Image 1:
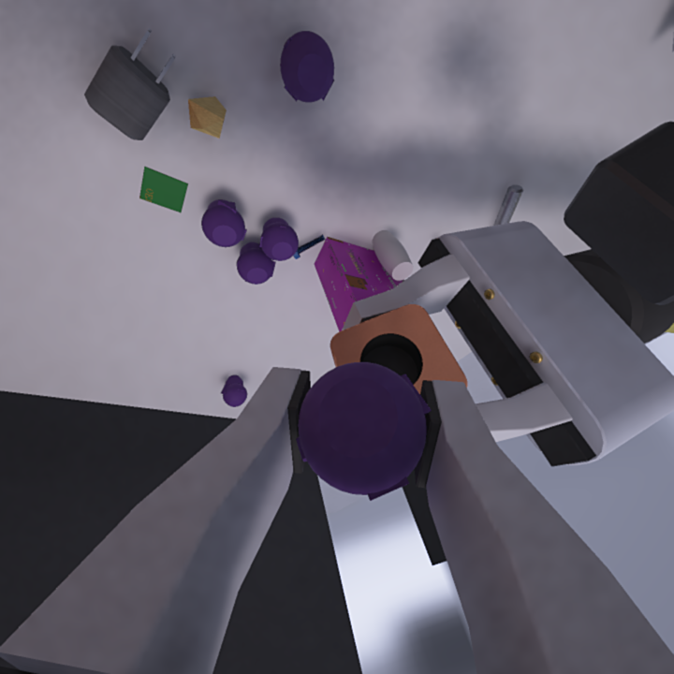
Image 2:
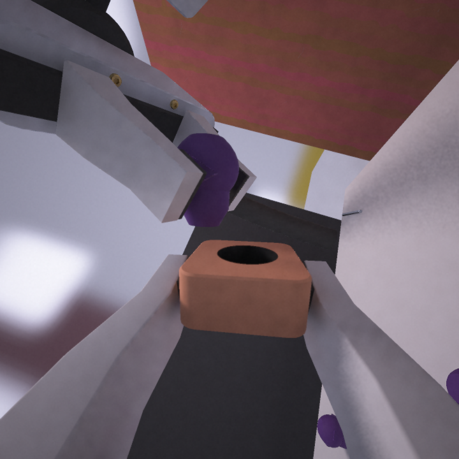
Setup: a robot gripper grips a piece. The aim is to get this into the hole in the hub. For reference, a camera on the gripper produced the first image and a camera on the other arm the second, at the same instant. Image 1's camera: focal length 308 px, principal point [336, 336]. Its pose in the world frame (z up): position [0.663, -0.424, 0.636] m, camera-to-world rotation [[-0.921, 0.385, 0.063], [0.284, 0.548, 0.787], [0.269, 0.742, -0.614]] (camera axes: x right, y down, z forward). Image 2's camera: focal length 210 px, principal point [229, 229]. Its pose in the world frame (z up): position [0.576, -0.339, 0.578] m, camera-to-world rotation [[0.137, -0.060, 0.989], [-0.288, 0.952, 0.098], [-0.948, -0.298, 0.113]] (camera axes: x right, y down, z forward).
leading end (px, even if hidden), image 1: [365, 436]
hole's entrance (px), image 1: [391, 361]
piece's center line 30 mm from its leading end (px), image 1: [360, 421]
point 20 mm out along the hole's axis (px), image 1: [396, 340]
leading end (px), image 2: [204, 224]
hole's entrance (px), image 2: [247, 253]
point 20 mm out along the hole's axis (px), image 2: [249, 200]
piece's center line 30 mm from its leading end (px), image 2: [206, 158]
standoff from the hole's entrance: 0.68 cm
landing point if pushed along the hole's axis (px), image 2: [204, 238]
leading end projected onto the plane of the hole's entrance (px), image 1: [365, 438]

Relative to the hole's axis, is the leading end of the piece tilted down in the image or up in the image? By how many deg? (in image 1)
0°

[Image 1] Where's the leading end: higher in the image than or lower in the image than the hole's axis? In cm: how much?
lower, 2.68 cm

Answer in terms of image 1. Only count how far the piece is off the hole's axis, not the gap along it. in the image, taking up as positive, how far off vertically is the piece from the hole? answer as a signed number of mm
-26.8 mm

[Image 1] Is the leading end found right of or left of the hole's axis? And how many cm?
left, 1.04 cm

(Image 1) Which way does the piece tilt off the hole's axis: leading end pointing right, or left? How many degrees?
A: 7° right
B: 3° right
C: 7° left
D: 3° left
B

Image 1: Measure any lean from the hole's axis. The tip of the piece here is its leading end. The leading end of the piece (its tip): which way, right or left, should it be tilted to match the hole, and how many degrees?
Left, 3°

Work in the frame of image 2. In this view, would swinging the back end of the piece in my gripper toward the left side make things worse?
No

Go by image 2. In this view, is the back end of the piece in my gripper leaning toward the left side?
No
